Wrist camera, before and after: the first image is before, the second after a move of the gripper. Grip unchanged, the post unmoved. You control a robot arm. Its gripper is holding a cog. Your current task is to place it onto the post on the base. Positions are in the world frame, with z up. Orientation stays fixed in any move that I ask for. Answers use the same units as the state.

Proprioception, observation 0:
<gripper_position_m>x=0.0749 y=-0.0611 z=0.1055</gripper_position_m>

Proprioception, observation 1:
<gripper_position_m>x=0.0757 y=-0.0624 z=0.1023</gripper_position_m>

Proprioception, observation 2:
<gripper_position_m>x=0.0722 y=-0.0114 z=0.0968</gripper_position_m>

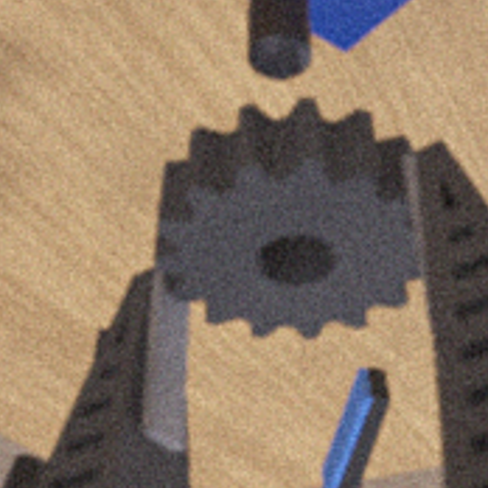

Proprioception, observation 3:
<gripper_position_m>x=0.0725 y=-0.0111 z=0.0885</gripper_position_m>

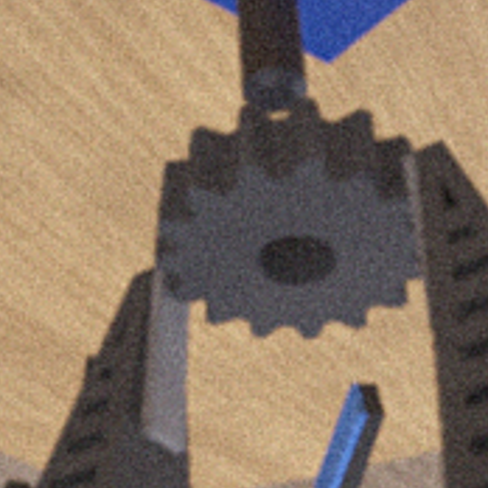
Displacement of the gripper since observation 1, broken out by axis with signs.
x=-0.0032 y=0.0513 z=-0.0138
